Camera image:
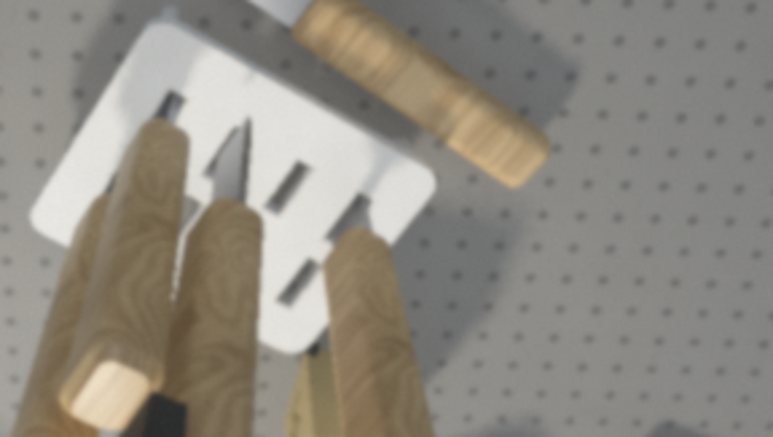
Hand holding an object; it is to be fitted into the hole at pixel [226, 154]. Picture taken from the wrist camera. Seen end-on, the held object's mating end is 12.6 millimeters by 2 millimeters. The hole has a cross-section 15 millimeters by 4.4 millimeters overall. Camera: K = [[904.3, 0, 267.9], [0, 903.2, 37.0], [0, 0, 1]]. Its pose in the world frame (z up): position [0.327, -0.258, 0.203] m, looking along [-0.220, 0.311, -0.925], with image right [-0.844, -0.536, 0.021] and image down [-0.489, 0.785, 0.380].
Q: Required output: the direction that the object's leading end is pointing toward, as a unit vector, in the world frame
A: [-0.01, -0.08, -1.00]
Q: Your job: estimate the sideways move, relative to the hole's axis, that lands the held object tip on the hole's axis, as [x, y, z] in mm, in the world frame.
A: [-3.2, 9.3, 0.0]
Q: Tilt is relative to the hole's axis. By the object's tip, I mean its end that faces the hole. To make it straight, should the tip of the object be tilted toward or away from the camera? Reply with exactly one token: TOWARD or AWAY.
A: AWAY
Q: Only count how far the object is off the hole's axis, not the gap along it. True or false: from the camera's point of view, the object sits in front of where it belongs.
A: True
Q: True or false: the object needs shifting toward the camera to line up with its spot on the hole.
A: False
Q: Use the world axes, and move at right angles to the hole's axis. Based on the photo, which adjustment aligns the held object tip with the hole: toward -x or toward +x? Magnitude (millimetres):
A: -x, 3.2 mm
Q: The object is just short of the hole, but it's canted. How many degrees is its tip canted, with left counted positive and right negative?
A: -2.7°
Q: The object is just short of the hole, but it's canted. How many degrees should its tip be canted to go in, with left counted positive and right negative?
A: +2.7°
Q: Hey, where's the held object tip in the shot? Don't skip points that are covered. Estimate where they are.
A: (235, 136)
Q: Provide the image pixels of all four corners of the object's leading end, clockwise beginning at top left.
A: (247, 115), (251, 117), (223, 156), (219, 154)
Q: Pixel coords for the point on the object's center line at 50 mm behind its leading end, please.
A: (217, 294)
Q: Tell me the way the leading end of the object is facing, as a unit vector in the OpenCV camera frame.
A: [0.03, -0.44, 0.90]
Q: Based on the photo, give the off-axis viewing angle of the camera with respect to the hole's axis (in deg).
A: 29.8 degrees
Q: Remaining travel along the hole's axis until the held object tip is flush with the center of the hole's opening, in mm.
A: 8.7 mm
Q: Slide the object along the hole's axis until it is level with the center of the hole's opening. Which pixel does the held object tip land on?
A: (235, 118)
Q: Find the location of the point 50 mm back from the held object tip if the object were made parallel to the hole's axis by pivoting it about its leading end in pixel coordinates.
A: (231, 279)
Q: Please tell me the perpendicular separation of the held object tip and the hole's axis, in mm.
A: 9.8 mm
